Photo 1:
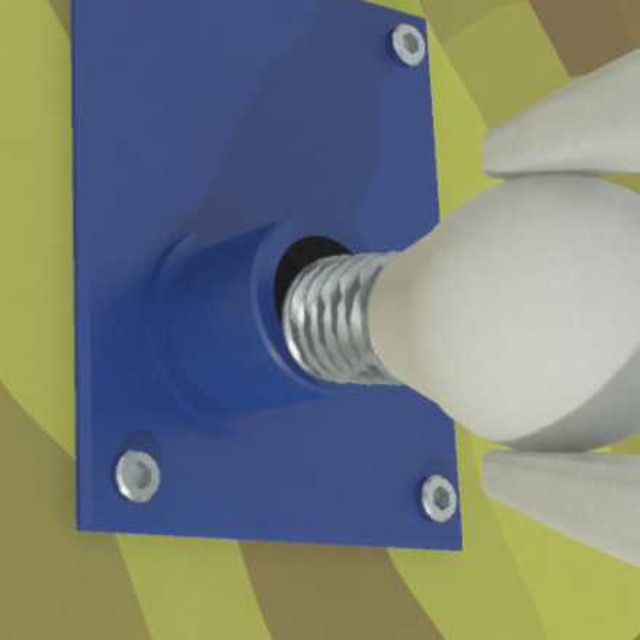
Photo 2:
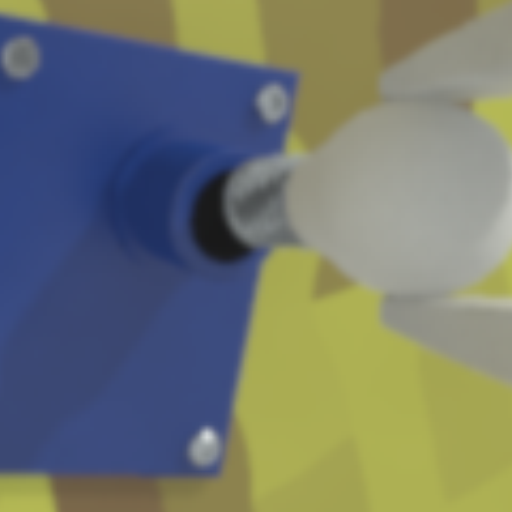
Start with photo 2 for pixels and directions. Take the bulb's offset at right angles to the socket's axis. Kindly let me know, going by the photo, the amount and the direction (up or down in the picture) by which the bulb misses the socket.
Up, 3 mm

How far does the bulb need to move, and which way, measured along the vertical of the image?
3 mm toward the bottom

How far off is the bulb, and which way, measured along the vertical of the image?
3 mm toward the top

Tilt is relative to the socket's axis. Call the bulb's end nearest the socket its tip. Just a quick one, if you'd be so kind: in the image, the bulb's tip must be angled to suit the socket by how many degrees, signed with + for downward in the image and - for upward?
-11°

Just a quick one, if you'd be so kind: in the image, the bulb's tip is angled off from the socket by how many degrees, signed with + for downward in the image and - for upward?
+11°

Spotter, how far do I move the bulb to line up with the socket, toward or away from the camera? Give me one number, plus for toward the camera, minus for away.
+2 mm
